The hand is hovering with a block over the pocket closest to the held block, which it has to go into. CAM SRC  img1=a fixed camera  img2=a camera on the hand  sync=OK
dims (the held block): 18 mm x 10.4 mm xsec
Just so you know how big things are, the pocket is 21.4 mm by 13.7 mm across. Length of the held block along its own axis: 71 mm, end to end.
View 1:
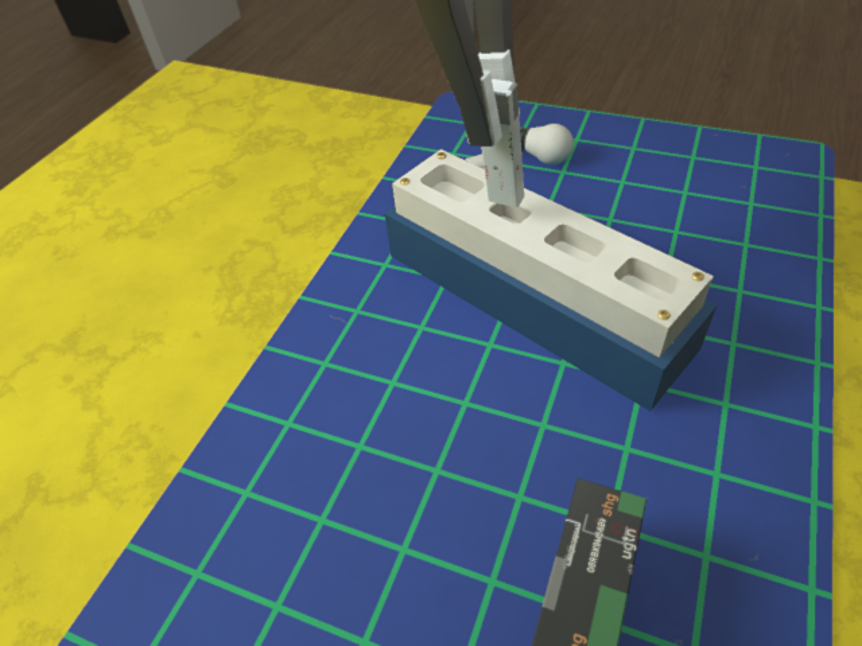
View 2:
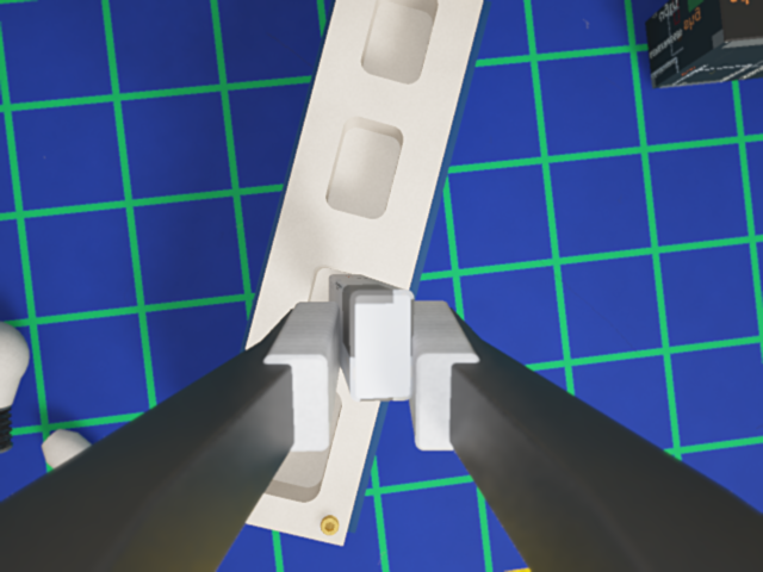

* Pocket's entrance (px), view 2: (329, 303)
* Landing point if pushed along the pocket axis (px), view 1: (506, 216)
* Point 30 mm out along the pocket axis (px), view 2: (324, 308)
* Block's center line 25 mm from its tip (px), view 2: (354, 315)
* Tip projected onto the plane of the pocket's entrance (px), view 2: (347, 303)
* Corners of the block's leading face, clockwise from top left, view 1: (495, 191), (523, 197), (517, 207), (489, 201)
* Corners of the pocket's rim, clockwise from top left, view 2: (316, 264), (359, 275), (342, 342), (299, 331)

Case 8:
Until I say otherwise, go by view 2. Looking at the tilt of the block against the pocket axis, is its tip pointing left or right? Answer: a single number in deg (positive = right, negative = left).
-6
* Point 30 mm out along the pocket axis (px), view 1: (511, 166)
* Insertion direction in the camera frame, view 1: [0.07, 0.66, 0.75]
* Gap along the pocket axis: 12.2 mm
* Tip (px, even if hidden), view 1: (506, 199)
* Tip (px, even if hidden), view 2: (346, 305)

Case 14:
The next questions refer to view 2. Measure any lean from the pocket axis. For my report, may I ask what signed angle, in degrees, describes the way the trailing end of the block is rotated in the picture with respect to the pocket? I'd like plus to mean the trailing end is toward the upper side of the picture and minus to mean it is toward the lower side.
-3°

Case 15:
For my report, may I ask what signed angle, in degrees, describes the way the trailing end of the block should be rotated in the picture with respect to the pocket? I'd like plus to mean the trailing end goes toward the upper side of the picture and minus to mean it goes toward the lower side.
+3°
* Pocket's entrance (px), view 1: (509, 210)
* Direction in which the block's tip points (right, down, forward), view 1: [0.16, 0.60, 0.78]
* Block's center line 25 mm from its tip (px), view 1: (502, 163)

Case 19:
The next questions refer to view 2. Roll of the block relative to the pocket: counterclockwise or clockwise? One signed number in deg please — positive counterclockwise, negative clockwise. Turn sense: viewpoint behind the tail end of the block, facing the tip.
15

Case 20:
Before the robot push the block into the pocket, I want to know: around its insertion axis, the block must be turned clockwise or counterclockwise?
Clockwise

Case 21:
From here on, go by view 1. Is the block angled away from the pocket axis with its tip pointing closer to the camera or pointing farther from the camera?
Farther
